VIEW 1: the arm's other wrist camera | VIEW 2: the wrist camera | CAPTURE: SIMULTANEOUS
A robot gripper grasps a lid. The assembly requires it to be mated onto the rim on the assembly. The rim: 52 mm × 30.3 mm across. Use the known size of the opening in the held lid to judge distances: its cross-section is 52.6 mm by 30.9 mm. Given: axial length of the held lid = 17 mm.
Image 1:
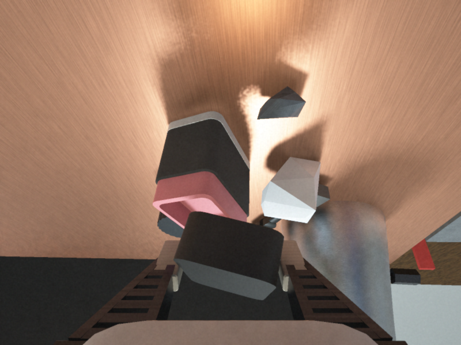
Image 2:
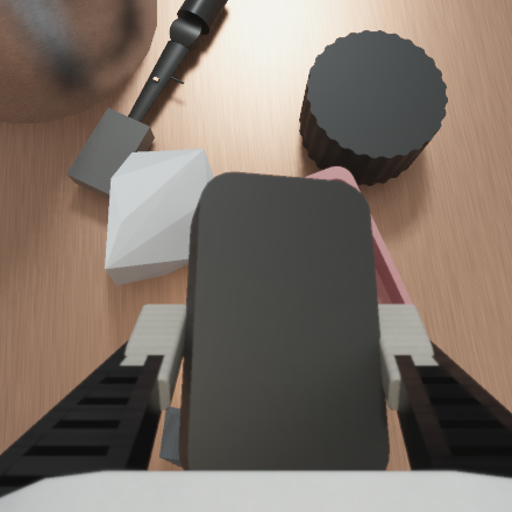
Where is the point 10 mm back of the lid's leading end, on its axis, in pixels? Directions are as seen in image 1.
(229, 265)
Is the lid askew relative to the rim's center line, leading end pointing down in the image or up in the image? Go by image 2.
down
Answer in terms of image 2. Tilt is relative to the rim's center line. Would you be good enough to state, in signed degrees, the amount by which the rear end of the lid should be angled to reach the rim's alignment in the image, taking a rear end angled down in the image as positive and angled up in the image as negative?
+4°
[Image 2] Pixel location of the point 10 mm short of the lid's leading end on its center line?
(280, 324)
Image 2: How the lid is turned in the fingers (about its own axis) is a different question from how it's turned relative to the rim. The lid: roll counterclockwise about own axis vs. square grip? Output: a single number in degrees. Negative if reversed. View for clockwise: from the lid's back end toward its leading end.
1
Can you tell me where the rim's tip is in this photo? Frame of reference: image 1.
(203, 221)
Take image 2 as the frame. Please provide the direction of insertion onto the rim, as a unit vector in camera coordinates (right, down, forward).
[-0.05, 0.33, 0.94]
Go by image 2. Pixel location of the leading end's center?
(268, 331)
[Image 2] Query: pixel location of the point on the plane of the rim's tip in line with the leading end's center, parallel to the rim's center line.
(266, 334)
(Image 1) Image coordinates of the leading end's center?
(235, 242)
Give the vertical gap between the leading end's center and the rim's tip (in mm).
15
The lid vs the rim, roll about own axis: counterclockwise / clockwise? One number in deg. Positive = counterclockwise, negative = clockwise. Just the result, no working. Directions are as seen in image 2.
-22
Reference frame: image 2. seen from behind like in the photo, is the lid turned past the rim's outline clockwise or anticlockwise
clockwise
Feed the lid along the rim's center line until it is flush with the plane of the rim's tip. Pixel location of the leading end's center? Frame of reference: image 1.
(236, 210)
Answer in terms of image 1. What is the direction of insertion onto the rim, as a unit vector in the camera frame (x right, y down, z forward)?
[0.05, -0.83, 0.56]
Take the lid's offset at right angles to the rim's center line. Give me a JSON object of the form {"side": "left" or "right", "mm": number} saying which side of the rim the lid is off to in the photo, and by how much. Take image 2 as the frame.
{"side": "left", "mm": 16}
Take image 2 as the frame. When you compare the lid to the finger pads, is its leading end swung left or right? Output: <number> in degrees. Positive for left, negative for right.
14
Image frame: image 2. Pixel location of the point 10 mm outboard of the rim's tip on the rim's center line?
(340, 268)
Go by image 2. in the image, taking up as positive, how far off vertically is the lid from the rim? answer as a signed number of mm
-14 mm
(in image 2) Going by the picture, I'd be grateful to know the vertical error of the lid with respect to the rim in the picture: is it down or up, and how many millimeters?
Down, 14 mm
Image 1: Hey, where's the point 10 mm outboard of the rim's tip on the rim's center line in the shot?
(201, 240)
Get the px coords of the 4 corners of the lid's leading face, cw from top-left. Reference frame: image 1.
(186, 207), (287, 231), (268, 265), (203, 248)
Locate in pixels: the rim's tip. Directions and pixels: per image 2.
(334, 275)
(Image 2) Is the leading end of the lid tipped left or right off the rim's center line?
left
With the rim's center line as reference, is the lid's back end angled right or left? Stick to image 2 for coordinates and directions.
right
